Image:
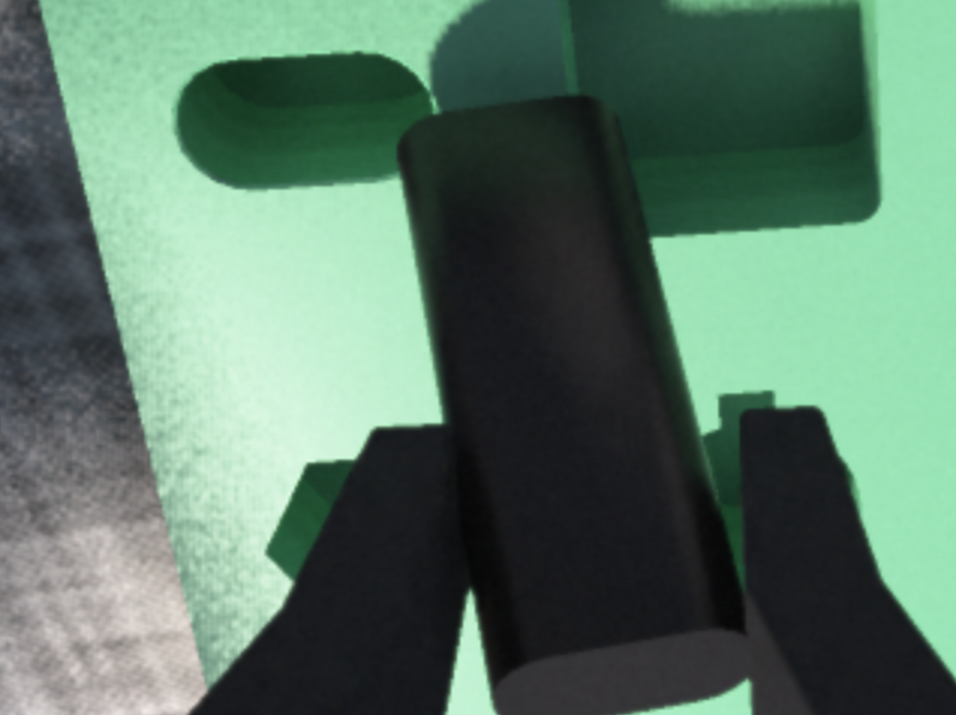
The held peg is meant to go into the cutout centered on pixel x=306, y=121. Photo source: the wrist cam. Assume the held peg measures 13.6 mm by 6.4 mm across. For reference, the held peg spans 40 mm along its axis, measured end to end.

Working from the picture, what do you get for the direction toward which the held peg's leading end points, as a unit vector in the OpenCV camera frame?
[-0.25, -0.77, 0.59]

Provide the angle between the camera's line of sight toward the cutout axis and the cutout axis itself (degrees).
25

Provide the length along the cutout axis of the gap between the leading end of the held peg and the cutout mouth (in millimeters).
3.0

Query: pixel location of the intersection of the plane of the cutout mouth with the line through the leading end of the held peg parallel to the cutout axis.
(511, 122)

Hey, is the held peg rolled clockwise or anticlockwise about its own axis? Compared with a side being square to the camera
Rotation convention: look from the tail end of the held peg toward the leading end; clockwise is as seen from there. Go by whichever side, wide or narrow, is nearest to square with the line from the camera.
Clockwise

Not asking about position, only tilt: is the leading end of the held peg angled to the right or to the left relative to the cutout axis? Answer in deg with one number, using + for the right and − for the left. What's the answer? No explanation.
-13

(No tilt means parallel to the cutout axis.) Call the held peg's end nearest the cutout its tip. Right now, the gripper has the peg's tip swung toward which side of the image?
Left

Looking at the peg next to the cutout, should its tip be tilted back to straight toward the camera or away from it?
Its tip should be tilted back away from the camera.

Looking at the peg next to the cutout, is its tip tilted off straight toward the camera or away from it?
Its tip is tilted off toward the camera.

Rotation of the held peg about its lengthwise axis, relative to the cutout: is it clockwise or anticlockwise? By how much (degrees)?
1° clockwise
